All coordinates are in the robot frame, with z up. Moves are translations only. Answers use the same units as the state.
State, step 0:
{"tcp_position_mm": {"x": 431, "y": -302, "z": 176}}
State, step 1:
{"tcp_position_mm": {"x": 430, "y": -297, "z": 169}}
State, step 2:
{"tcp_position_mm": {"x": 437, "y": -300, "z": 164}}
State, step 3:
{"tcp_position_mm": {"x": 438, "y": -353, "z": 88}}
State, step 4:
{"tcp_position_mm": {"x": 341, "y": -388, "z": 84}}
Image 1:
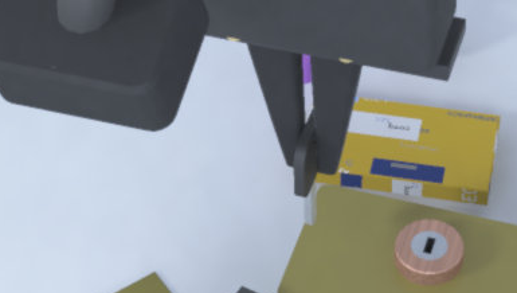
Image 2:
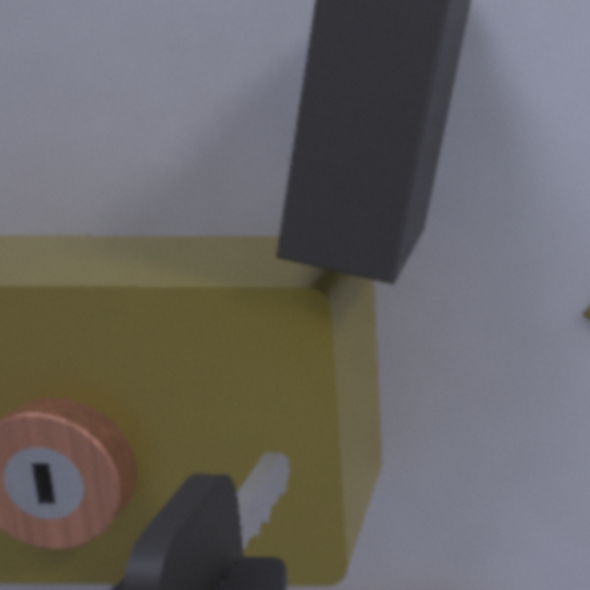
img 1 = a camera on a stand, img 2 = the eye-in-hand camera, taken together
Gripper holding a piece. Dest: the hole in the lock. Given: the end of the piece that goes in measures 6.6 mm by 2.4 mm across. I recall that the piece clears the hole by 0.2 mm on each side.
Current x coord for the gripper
341 mm

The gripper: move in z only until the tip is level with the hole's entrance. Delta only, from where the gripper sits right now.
{"x": 0, "y": 0, "z": -7}

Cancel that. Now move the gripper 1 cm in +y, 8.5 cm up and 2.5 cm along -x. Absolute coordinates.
{"x": 316, "y": -378, "z": 169}
